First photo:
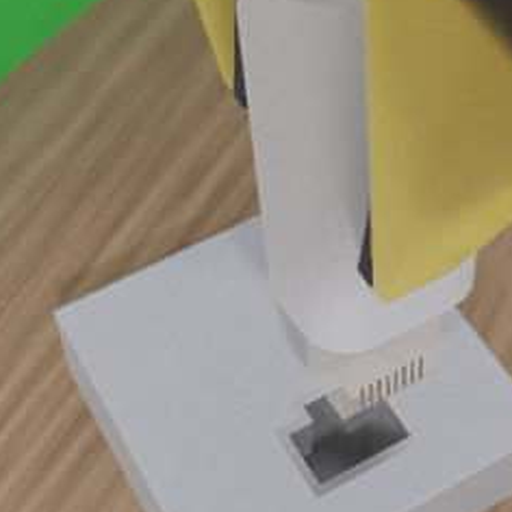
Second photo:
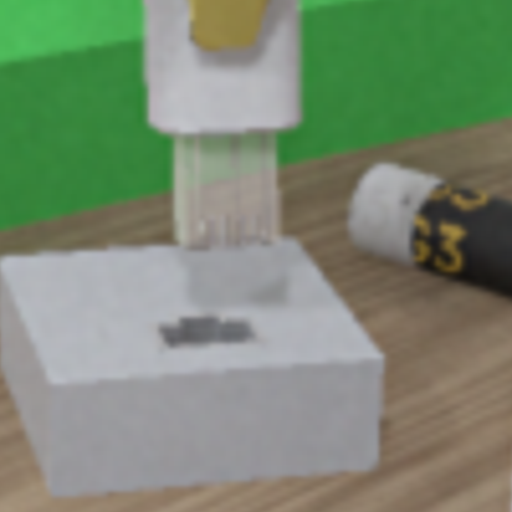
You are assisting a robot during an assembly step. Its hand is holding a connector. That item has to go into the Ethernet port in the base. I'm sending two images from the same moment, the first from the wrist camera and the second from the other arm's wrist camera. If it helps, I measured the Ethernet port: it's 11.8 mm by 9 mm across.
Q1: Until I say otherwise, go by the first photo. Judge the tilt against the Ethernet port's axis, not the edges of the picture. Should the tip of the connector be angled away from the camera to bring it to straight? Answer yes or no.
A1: yes

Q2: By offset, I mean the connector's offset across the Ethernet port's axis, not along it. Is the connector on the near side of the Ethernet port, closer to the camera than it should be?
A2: No

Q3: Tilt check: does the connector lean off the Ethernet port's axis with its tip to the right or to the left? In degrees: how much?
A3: right, 6 deg

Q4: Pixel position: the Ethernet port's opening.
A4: (349, 435)

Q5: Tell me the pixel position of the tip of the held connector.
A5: (373, 373)

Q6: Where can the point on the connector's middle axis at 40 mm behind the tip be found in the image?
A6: (365, 78)

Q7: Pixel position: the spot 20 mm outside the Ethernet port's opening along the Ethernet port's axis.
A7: (360, 346)

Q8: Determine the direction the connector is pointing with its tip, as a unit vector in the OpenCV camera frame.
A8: [0.11, 0.70, 0.71]

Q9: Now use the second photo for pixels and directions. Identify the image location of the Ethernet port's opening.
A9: (207, 333)

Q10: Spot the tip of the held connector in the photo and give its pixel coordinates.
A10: (226, 242)

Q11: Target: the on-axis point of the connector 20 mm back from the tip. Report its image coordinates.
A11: (223, 85)

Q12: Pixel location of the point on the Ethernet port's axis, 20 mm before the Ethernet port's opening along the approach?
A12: (210, 186)

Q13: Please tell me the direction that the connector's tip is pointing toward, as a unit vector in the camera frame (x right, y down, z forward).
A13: [0.04, 0.92, 0.39]

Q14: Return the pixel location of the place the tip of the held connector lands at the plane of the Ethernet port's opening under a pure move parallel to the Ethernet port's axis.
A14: (224, 332)

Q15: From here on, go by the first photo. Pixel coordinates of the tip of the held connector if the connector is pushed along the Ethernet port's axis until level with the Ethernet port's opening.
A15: (366, 426)

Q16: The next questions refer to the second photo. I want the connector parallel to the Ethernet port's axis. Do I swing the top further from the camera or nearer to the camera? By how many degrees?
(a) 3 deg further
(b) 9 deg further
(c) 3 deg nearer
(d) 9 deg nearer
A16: d

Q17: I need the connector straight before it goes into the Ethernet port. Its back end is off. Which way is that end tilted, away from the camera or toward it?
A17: Away from the camera.
